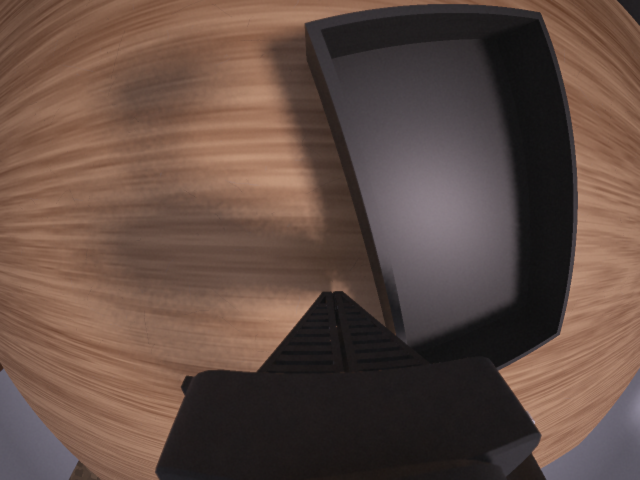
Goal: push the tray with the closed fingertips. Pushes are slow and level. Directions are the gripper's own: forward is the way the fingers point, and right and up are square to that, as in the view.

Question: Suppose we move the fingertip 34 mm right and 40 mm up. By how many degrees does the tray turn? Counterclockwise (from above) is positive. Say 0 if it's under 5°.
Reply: -10
